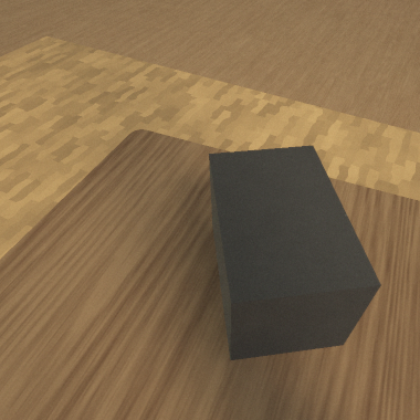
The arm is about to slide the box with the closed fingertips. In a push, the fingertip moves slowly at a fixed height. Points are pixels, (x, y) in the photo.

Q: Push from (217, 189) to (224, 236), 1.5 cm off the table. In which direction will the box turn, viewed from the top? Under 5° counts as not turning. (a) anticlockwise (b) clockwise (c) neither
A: a
